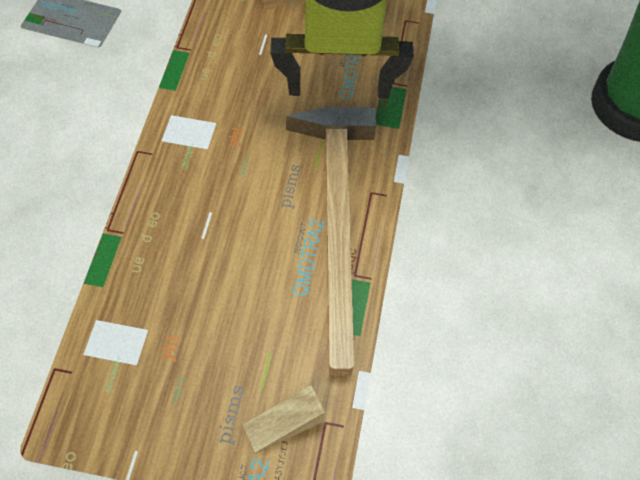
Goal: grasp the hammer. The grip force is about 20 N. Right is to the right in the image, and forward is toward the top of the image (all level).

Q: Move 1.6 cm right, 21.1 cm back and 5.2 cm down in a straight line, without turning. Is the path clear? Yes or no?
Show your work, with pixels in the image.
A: Path of the gripper's tip: (339, 91) to (359, 337)
Height above the table: 4.6 cm to -0.6 cm
After 19.3 cm, a finger hits the table at (398, 300).
Answer: No
